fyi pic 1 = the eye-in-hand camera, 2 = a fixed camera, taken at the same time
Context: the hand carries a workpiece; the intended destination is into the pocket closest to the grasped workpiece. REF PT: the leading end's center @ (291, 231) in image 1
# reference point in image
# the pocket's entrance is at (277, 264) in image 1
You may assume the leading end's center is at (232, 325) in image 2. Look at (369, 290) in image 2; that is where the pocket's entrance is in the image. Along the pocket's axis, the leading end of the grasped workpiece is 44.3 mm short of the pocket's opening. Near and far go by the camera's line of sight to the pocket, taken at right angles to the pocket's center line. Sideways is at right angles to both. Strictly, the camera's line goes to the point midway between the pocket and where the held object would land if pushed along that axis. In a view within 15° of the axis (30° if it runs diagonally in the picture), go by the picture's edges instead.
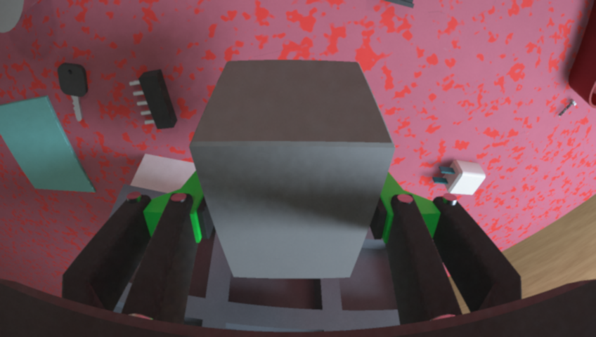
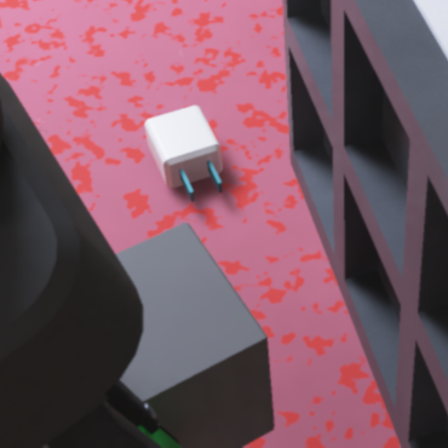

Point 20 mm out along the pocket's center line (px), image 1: (285, 249)
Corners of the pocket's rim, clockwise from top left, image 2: (344, 173), (400, 304), (395, 407), (344, 279)
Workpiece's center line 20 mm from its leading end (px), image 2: (171, 356)
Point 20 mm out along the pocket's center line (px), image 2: (308, 306)
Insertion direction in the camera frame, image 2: [0.95, -0.21, 0.25]
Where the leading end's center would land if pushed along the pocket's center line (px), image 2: (372, 289)
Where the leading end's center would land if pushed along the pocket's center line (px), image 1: (272, 271)
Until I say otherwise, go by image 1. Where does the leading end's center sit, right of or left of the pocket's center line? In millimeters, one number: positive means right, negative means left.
-1.0
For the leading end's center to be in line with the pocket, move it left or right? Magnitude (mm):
Right, 1.0 mm
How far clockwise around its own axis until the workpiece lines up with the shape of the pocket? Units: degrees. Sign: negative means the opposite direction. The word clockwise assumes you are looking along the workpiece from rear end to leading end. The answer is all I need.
-1
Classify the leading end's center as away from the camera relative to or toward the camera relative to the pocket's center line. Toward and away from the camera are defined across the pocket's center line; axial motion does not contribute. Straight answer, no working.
Toward
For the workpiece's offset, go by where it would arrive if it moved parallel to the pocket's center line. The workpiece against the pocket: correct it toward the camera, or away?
away
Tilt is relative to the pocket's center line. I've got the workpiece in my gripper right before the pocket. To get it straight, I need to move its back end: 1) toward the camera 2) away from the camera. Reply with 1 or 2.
2
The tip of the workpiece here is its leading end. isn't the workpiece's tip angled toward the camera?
no
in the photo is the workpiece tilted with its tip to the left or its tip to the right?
right
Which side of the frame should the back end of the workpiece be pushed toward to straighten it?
Right
